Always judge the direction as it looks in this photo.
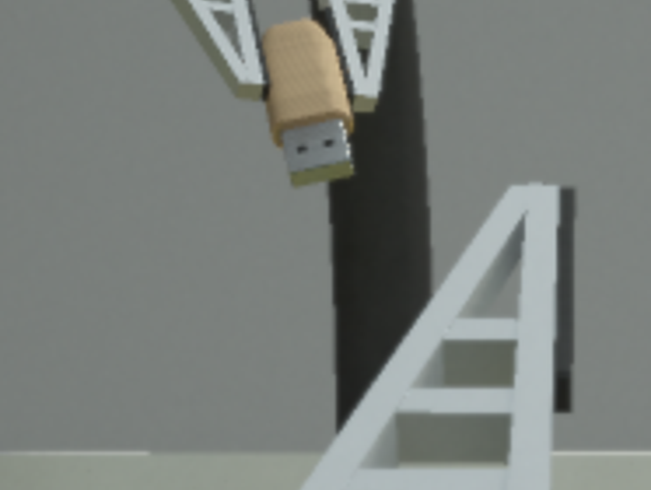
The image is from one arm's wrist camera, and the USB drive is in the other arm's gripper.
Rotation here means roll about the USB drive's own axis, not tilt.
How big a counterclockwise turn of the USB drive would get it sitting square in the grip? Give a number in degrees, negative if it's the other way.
-25
